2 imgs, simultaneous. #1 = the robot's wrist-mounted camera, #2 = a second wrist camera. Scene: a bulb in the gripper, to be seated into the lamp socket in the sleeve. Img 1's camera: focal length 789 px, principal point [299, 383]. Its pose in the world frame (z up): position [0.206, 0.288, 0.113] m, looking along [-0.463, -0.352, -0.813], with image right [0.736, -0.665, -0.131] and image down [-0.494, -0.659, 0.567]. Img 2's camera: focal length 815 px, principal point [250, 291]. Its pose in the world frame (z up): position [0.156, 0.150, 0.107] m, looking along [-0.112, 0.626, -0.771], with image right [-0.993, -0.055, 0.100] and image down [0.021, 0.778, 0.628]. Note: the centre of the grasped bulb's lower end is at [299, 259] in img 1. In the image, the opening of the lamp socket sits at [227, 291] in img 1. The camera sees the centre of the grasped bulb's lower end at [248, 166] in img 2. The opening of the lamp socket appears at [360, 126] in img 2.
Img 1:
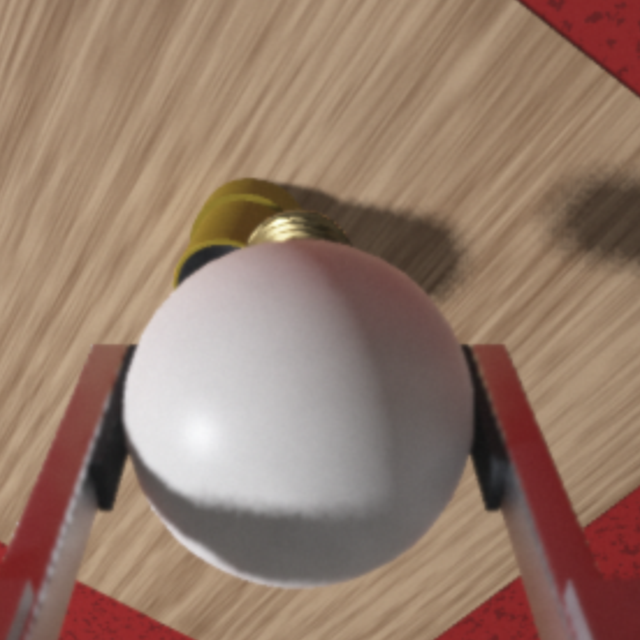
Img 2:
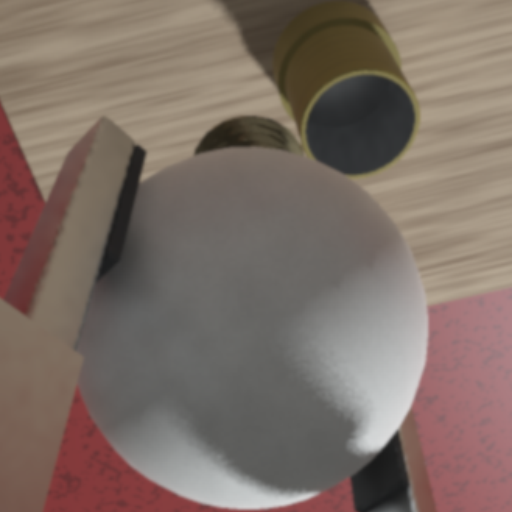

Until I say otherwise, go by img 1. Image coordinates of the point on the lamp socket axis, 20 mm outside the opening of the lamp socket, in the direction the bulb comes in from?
[211, 329]
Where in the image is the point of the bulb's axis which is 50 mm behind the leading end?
[299, 380]
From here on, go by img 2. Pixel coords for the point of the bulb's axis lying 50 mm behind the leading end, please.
[248, 293]
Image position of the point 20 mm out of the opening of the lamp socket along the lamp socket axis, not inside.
[378, 168]
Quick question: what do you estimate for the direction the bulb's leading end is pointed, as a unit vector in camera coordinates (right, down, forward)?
[0.00, -0.56, 0.83]
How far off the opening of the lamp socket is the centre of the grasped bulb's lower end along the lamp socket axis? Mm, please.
19 mm
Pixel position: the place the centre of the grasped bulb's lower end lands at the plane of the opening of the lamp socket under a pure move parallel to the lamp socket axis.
[241, 127]
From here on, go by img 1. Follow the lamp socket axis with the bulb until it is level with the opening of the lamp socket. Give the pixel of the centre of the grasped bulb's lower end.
[308, 226]
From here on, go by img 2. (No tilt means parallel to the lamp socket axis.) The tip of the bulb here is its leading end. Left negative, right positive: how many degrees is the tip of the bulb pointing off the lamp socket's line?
4°
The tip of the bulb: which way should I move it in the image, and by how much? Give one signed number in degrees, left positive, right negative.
4°
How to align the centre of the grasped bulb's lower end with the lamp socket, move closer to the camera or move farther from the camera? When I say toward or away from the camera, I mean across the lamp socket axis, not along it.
Farther
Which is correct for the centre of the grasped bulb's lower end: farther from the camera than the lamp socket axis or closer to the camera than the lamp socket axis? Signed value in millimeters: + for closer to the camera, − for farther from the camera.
10
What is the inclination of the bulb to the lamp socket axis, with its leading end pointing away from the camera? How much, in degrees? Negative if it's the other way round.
6
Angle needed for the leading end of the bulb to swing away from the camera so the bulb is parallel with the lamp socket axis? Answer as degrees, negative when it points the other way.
-6
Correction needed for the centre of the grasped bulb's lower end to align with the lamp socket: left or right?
Right
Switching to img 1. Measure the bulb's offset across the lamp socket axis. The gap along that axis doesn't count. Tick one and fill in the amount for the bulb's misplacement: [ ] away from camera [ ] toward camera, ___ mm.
Toward camera, 26 mm
